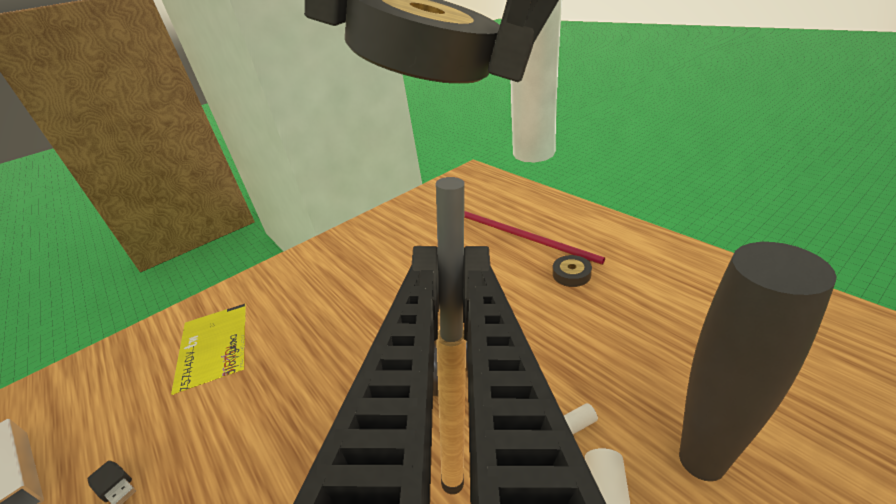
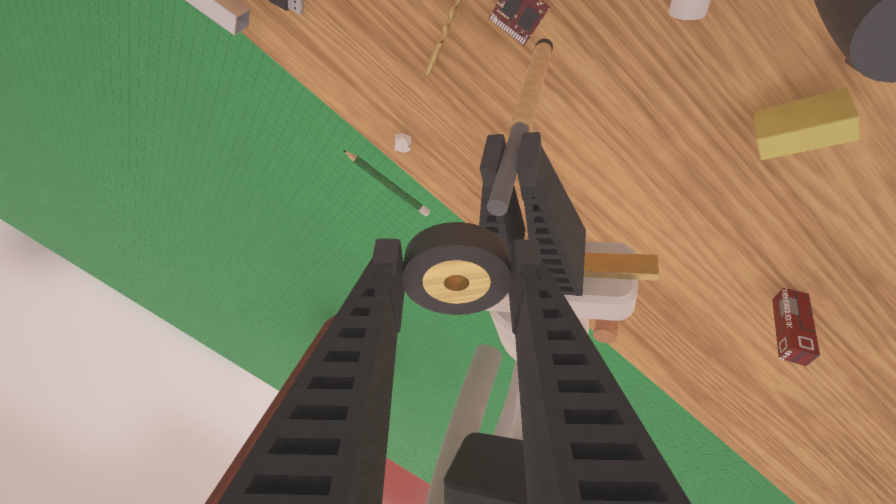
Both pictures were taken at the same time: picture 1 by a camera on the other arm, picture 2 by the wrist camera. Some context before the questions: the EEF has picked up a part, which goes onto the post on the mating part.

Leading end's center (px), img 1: [418, 57]
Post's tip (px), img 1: [450, 183]
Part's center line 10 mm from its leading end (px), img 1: [427, 8]
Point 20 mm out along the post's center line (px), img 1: [449, 104]
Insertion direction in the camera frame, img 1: [0.01, 0.82, 0.57]
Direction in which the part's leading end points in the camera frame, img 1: [-0.22, 0.77, 0.60]
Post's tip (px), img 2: [497, 207]
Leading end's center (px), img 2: [456, 258]
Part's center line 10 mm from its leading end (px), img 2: [456, 283]
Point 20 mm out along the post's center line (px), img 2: [485, 246]
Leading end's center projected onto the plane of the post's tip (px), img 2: [477, 200]
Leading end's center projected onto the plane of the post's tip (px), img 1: [424, 177]
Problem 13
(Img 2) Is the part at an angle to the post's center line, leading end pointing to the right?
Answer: No
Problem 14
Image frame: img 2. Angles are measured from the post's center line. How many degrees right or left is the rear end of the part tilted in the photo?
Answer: 14° right.
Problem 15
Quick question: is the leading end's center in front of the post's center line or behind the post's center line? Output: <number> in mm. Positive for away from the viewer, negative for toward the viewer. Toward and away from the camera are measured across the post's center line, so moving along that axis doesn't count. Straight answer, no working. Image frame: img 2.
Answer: -0.7
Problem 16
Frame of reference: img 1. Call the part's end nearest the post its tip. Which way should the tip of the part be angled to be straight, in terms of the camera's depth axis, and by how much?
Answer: Toward the camera, 4°
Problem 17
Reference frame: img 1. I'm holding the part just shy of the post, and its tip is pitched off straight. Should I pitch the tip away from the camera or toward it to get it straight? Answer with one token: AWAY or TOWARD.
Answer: TOWARD
